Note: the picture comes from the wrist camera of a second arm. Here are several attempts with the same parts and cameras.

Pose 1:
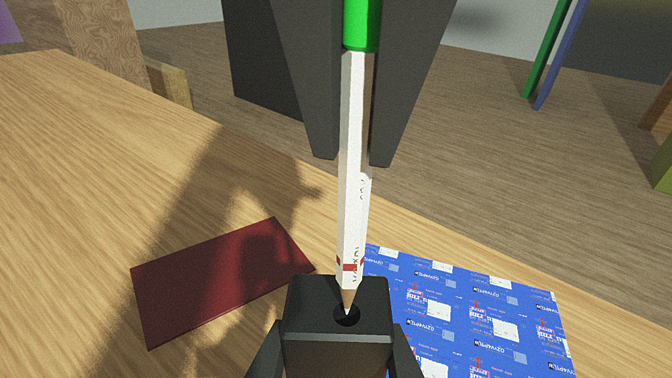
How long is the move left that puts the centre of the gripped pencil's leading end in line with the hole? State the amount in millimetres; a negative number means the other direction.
0.0
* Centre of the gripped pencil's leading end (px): [346, 313]
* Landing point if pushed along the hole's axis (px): [346, 313]

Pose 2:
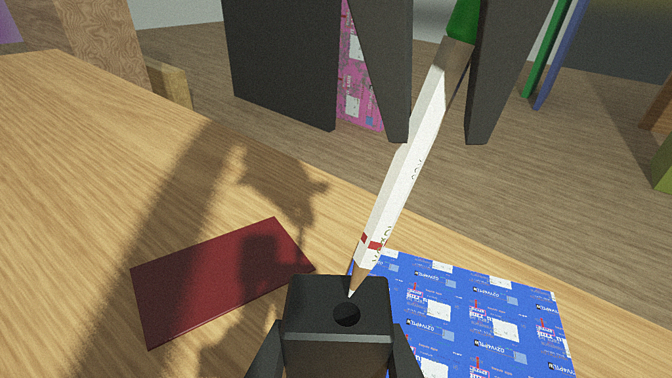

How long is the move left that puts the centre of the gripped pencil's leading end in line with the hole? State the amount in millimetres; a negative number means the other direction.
0.4
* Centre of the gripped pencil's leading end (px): [349, 296]
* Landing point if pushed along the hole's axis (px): [348, 301]

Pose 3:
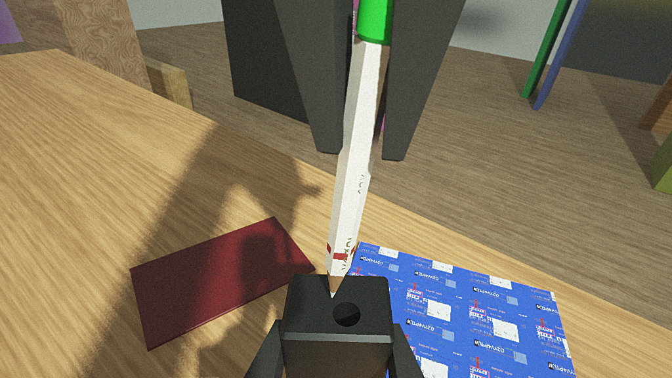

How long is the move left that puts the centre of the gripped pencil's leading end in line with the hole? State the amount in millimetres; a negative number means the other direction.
-5.0
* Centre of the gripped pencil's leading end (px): [332, 296]
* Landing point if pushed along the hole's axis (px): [331, 302]

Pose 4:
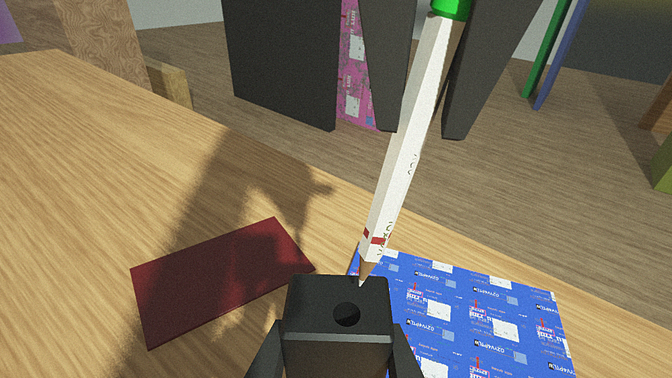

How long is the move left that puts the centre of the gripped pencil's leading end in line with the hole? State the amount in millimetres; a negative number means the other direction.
3.5
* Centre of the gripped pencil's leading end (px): [359, 285]
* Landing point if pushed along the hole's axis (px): [358, 297]

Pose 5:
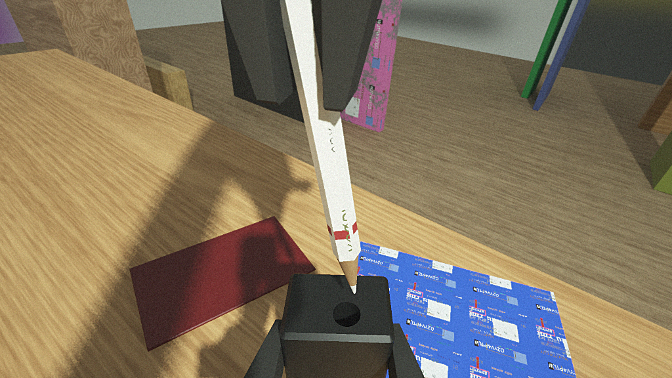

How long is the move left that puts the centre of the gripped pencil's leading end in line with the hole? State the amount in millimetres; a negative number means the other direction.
2.0
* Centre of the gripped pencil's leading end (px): [354, 292]
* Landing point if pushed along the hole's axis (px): [352, 314]

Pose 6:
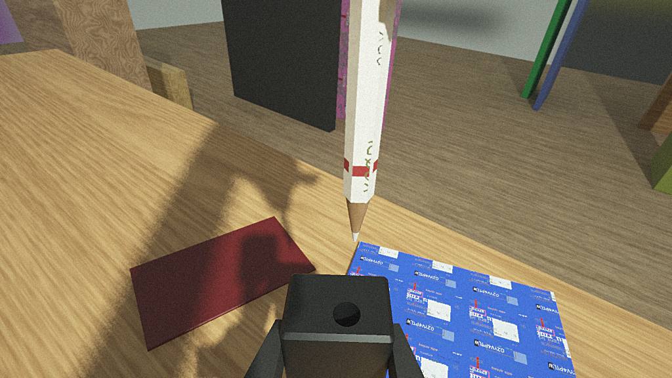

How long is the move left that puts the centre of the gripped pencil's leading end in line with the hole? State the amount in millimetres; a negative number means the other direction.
1.0
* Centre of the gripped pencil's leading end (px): [354, 240]
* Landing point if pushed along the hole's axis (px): [350, 304]

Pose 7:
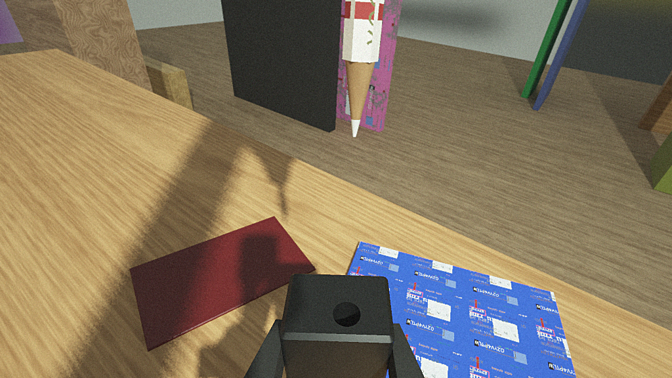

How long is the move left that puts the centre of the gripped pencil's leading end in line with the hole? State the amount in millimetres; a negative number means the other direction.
-0.7
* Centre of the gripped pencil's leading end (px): [354, 136]
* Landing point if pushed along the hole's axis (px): [345, 291]

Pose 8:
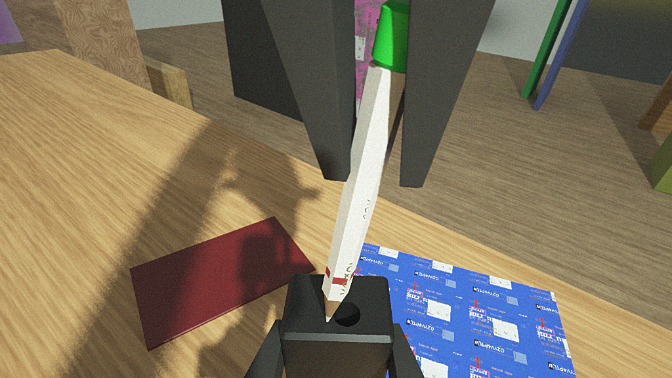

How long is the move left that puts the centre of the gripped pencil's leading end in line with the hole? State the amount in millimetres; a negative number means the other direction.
-6.2
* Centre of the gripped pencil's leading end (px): [327, 321]
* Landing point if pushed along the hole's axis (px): [327, 321]
